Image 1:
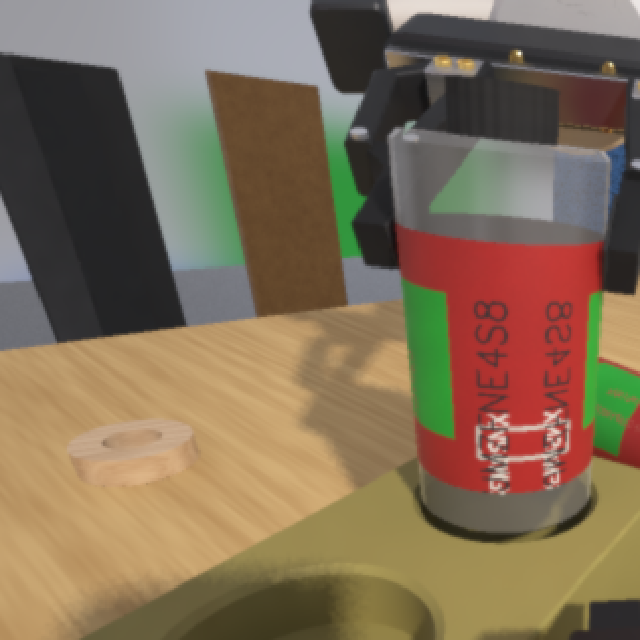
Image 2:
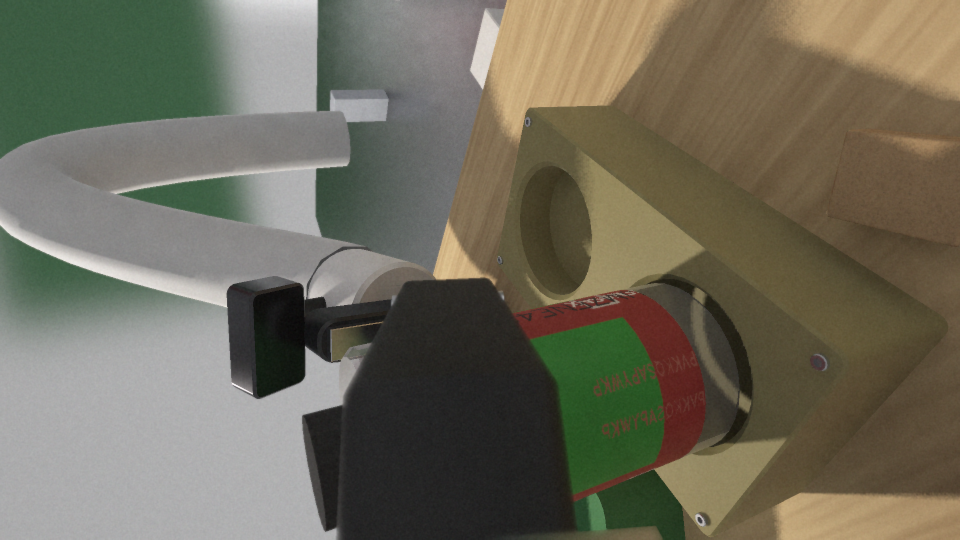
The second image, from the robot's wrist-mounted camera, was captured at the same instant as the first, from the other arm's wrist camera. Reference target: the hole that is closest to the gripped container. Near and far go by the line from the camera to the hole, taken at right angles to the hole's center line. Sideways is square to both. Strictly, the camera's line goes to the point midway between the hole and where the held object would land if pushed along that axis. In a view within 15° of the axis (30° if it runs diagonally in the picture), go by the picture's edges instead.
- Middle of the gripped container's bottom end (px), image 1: [508, 491]
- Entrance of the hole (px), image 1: [508, 492]
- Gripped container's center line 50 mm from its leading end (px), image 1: [506, 345]
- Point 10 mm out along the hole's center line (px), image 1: [508, 465]
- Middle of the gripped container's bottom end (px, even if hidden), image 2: [672, 363]
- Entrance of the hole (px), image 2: [672, 363]
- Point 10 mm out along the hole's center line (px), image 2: [649, 370]
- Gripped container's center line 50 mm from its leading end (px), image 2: [543, 402]
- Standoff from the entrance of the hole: 0 mm
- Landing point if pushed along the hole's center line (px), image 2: [672, 363]
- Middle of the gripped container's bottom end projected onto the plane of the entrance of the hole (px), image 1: [508, 492]
